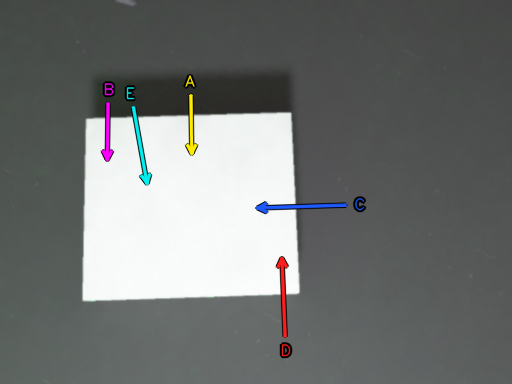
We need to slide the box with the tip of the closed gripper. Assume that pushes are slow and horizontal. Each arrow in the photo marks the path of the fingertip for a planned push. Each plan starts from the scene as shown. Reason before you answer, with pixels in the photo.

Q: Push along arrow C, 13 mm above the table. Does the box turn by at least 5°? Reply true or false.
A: Center of mass: [192, 208]
Path: [345, 205] to [257, 207]
The line of the push goes through the center of mass.
That leaves almost no lever to turn it.
Answer: false

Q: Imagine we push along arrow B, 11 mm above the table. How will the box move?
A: Center of mass: [192, 208]
Path: [108, 103] to [107, 159]
Looking along the push, its line passes 68 mm right of the center of mass.
Pushing on the right turns it counterclockwise.
Answer: It slides, and turns counterclockwise by about 10° (seen from above).

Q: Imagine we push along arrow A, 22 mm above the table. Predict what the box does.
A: Center of mass: [192, 208]
Path: [190, 95] to [191, 153]
The line of the push goes through the center of mass.
That leaves almost no lever to turn it.
Answer: It slides along with almost no turn.
